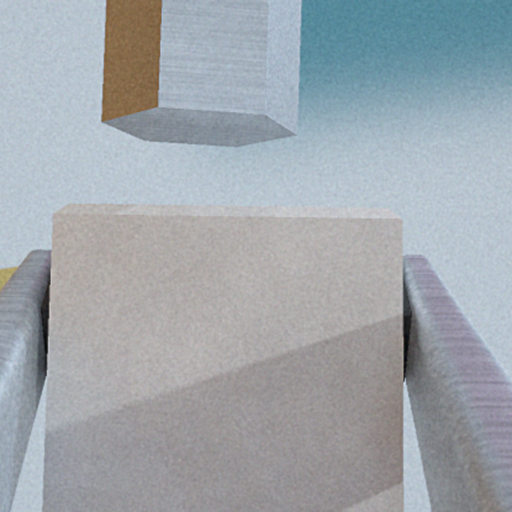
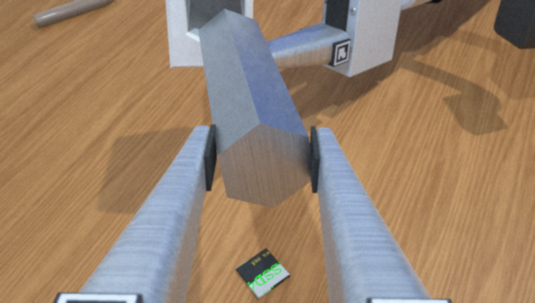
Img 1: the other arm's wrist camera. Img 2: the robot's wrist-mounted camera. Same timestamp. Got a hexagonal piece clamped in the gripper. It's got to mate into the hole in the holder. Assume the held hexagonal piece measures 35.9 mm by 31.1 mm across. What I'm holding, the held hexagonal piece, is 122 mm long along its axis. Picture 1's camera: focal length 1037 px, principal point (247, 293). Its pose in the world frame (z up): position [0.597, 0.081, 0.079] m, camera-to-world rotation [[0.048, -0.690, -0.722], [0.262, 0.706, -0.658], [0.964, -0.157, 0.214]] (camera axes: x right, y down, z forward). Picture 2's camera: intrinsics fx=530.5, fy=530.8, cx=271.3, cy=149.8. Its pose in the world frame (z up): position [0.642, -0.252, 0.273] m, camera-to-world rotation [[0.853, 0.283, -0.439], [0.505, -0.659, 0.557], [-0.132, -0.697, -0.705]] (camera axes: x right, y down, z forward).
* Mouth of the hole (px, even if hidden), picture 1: (240, 225)
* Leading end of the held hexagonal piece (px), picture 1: (200, 128)
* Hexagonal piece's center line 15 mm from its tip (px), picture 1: (203, 47)
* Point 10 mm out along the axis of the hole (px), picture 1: (241, 173)
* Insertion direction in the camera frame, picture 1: [-0.01, 0.99, -0.12]
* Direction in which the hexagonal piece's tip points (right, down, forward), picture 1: [-0.03, 1.00, -0.04]
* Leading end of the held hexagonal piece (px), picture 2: (230, 41)
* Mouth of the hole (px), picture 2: (215, 17)
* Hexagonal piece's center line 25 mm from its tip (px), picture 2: (235, 59)
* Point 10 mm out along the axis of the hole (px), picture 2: (216, 23)
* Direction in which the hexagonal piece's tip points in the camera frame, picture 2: [-0.17, -0.53, 0.83]
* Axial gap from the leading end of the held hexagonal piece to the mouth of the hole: 16.4 mm
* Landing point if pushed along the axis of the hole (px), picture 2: (229, 30)
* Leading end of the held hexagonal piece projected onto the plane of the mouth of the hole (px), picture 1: (199, 217)
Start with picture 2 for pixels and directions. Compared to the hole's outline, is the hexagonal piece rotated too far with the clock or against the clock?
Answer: against
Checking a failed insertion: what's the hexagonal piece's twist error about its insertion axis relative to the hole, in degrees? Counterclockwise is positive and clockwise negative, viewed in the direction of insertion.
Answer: 9°
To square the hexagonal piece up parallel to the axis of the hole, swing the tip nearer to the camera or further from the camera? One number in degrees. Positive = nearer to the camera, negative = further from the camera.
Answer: 1
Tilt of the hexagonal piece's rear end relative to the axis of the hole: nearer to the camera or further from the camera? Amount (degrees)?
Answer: 1° nearer
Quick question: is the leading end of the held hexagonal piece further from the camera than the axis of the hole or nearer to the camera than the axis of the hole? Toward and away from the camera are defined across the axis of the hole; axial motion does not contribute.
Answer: Further
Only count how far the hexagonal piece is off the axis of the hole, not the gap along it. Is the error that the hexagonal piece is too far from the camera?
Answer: Yes
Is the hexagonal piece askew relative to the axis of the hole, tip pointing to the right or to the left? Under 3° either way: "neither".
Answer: Left
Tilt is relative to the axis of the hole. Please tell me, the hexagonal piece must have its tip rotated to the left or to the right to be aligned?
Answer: To the right.
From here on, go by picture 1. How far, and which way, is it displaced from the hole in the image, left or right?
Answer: 7.6 mm left
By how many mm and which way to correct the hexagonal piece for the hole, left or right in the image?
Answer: 7.6 mm right
